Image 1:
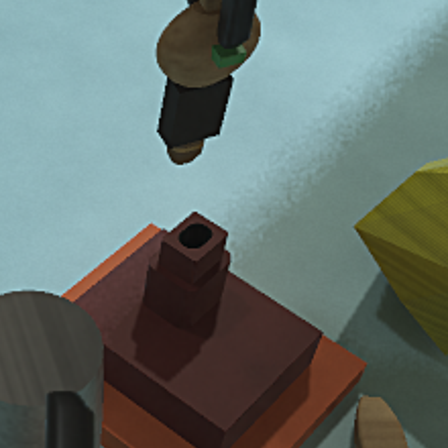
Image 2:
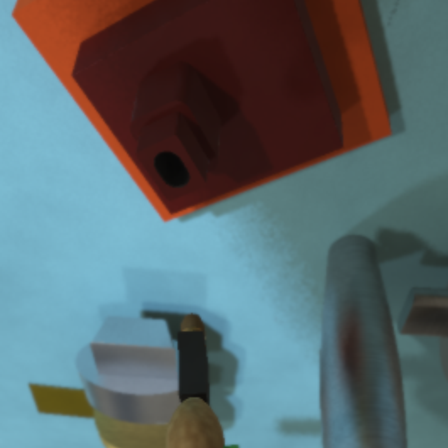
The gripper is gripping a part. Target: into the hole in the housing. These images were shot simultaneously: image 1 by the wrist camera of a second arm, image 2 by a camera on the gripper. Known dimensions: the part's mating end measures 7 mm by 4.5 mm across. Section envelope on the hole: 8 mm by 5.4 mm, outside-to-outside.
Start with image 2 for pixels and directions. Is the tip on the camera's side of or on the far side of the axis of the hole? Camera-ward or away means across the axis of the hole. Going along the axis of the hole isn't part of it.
Far side

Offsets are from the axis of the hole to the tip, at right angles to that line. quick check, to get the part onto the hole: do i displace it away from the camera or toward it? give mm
toward the camera, 9.3 mm
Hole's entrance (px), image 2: (171, 170)

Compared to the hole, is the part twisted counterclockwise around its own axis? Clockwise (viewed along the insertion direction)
No
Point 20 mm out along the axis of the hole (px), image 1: (210, 165)
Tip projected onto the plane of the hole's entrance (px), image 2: (202, 214)
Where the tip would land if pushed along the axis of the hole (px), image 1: (163, 265)

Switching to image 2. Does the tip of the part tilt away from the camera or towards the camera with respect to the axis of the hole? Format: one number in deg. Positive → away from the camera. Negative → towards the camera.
-1
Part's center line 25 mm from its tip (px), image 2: (196, 434)
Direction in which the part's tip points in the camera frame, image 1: [-0.08, 0.51, 0.86]
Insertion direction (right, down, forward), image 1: [-0.07, 0.59, 0.81]
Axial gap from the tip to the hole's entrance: 29.8 mm
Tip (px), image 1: (182, 157)
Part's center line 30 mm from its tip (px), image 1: (211, 29)
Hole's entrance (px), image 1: (195, 235)

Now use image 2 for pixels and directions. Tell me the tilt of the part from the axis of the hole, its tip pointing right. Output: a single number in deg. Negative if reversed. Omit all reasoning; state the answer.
-5

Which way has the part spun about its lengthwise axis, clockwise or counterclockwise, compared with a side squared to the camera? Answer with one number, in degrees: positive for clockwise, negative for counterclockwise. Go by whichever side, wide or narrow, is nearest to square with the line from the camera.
-5
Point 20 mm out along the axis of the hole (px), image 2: (162, 241)
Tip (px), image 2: (193, 321)
